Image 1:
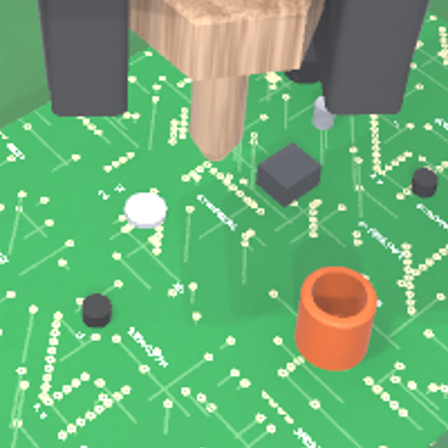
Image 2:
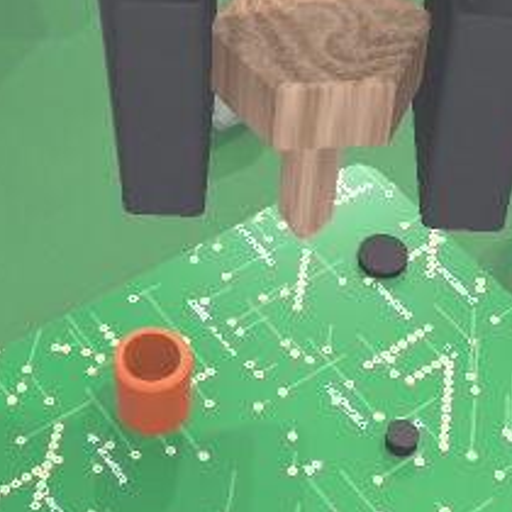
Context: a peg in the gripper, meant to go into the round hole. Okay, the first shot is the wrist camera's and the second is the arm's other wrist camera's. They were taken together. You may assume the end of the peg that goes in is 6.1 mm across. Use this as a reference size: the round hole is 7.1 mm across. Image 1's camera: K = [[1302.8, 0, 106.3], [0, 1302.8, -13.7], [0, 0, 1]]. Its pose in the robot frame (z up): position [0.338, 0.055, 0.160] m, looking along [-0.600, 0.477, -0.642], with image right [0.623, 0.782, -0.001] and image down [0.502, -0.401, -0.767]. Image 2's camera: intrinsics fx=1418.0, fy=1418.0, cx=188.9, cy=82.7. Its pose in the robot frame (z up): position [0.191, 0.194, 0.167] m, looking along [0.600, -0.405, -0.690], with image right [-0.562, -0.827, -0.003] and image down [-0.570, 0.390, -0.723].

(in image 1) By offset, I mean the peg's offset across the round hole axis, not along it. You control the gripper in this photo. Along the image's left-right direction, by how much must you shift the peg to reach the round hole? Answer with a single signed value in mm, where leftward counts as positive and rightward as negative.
-17 mm
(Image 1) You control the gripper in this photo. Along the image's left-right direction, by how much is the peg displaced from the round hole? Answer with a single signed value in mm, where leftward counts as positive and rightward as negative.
+17 mm
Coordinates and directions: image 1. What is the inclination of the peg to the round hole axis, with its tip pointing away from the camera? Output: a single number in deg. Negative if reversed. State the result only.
1.3
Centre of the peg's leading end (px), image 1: [214, 152]
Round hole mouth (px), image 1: [339, 294]
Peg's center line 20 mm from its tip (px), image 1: [224, 24]
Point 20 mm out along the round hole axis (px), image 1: [359, 188]
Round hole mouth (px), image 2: [151, 356]
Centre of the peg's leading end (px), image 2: [304, 230]
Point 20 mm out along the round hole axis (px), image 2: [147, 250]
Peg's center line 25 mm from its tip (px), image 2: [318, 54]
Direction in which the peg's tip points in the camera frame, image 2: [0.00, 0.74, 0.67]
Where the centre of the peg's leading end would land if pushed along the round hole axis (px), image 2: [292, 369]
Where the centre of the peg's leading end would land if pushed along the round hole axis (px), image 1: [204, 291]
